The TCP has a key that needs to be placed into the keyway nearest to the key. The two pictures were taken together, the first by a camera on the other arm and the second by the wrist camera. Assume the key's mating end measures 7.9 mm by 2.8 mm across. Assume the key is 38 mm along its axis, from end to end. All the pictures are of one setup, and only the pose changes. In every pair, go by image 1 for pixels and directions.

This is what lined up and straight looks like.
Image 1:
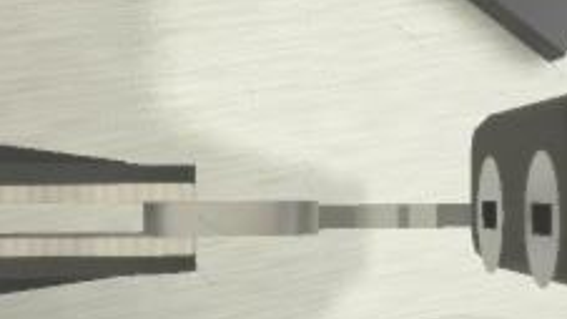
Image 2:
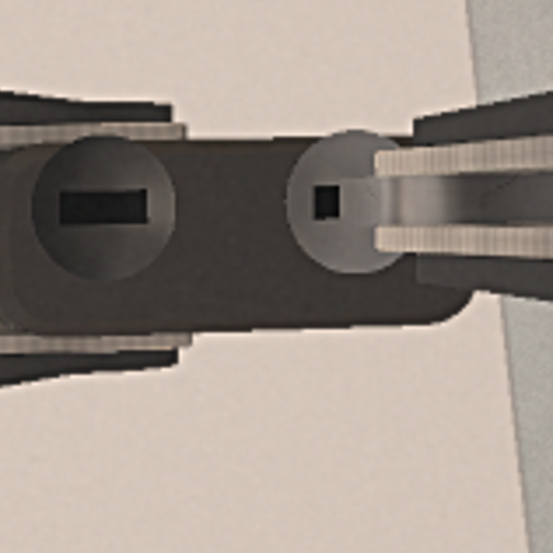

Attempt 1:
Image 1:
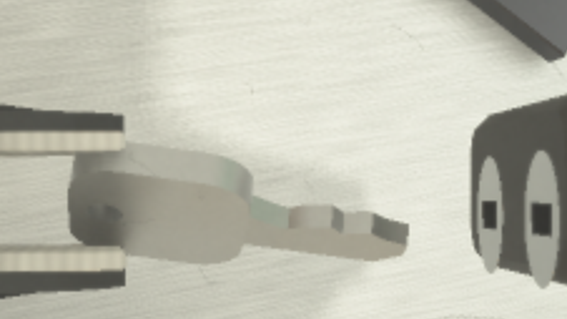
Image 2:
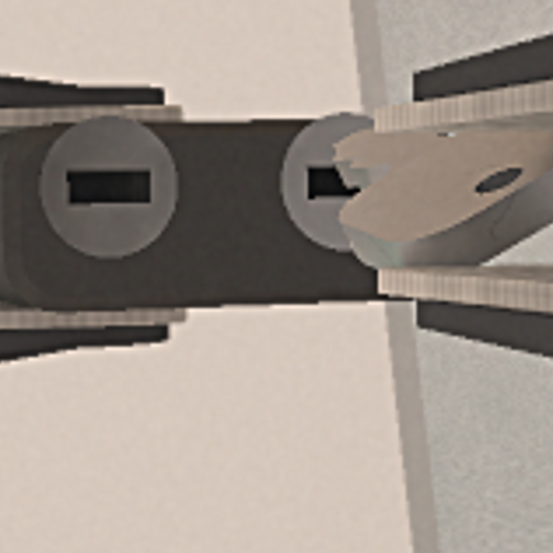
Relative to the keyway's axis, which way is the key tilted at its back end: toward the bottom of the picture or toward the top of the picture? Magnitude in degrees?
Up, 8°
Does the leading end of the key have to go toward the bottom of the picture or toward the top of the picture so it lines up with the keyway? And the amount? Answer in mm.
Up, 3 mm
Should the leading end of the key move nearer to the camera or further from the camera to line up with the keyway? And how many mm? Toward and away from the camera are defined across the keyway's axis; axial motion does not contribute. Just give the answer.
Further, 4 mm
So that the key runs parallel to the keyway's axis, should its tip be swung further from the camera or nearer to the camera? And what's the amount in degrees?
Nearer, 1°
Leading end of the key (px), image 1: (406, 239)
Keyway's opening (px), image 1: (490, 215)
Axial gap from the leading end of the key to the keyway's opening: 11 mm
